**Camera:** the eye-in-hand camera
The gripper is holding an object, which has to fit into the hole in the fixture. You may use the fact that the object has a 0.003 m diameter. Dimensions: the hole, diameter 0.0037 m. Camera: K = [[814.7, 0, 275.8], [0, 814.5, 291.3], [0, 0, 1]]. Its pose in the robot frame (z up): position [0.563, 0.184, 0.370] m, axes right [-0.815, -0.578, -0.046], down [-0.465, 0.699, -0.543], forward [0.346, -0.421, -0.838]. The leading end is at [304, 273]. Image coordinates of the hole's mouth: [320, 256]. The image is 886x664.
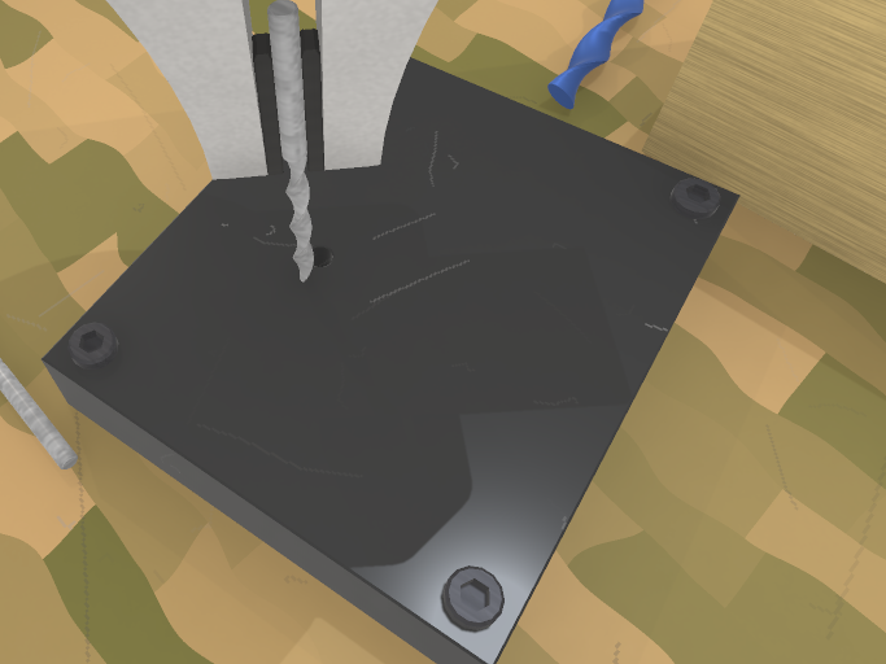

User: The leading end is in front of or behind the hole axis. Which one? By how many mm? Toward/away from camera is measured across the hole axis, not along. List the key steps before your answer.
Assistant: Leading end at [304, 273], hole at [320, 256]
Gap along the axis ≈ 0.8 mm
Pushed straight in, it lands at [304, 276]
Its miss has a component of 20.2 px toward the viewer
Scale that way ≈ 5.49 px/mm
Offset = 20.2 / 5.49 = 3.7 mm
Final answer: 3.7 mm in front
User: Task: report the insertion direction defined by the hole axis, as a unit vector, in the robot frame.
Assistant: [0.00, 0.00, -1.00]
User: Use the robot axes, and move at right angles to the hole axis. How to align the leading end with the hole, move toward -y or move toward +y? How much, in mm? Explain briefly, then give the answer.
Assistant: Move to the right ≈ 2.4 mm, along [-0.82, -0.57, 0.00]
Move away from the viewer ≈ 3.7 mm, along [0.57, -0.82, 0.00]
y: 2.4 × -0.57 + 3.7 × -0.82 = -4.4 mm
Final answer: 4.4 mm -y
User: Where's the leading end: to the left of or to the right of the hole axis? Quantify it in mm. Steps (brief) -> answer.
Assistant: Leading end at [304, 273], hole at [320, 256]
Gap along the axis ≈ 0.8 mm
Pushed straight in, it lands at [304, 276]
Its miss has a component of 15.8 px to the left
Scale that way ≈ 6.69 px/mm
Offset = 15.8 / 6.69 = 2.4 mm
Final answer: 2.4 mm left
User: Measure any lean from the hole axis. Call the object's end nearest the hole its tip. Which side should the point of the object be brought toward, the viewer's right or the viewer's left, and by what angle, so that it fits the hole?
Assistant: The viewer's left, 2°
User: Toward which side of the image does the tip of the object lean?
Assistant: Right
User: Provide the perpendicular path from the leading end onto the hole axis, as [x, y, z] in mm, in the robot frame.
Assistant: [0.1, -4.4, 0.0]
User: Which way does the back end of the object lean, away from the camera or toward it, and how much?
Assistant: Toward the camera, 2 degrees.
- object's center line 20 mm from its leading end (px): [297, 188]
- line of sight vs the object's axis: 33°
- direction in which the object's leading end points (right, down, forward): [0.07, 0.52, 0.85]
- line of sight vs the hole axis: 35°
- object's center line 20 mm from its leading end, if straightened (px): [301, 185]
